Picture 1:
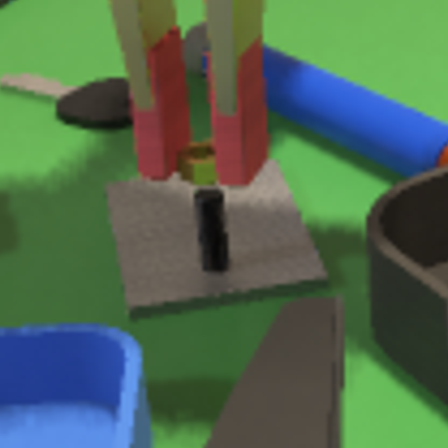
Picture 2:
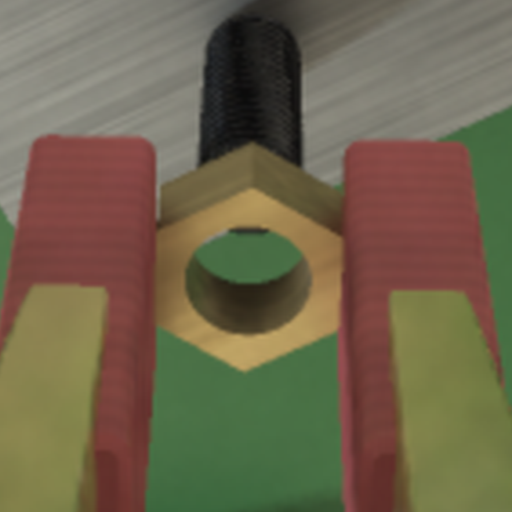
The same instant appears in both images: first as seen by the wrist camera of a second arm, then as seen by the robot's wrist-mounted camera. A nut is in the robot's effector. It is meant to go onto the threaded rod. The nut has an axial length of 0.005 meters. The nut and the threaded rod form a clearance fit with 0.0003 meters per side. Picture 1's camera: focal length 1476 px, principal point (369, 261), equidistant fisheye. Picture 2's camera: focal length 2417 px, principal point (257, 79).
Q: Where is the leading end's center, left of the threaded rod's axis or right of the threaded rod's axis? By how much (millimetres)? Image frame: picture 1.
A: 0 mm
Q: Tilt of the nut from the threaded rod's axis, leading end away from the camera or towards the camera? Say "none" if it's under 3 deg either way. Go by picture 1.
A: none
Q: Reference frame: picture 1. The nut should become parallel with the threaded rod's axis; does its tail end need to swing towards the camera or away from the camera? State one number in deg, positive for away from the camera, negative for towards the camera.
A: 0.2
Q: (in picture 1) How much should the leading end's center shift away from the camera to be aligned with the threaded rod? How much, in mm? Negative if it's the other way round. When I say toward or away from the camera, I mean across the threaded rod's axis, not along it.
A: 0
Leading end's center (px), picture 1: (206, 175)
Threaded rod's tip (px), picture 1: (208, 192)
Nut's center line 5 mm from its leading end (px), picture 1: (204, 152)
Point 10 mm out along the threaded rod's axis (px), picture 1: (203, 146)
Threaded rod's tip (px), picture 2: (249, 191)
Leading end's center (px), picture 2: (248, 231)
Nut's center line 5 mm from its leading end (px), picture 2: (248, 280)
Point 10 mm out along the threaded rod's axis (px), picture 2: (247, 287)
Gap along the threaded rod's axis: 4 mm
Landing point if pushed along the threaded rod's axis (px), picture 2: (249, 194)
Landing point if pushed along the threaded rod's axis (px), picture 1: (208, 193)
